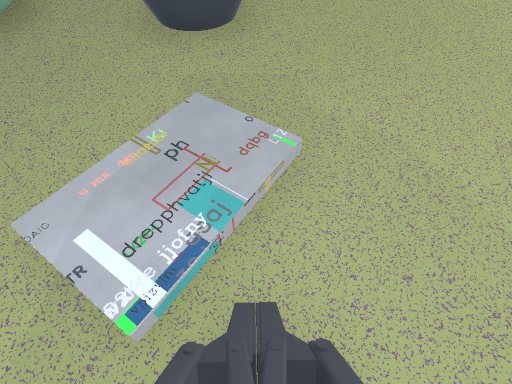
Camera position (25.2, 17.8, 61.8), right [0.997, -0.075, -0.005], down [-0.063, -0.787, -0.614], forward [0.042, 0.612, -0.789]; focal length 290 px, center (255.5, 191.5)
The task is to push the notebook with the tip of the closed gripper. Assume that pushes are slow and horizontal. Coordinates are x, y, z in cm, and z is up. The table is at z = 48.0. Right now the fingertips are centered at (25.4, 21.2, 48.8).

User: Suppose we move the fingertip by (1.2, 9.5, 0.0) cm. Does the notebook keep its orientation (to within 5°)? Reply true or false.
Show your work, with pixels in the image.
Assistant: The push goes from (255, 315) to (263, 155).
In the image, it goes mostly up.
The center of mass is at (175, 183).
The push's line passes right of the center of mass.
Pushing up, right of the center of mass, turns it counterclockwise.
Answer: false
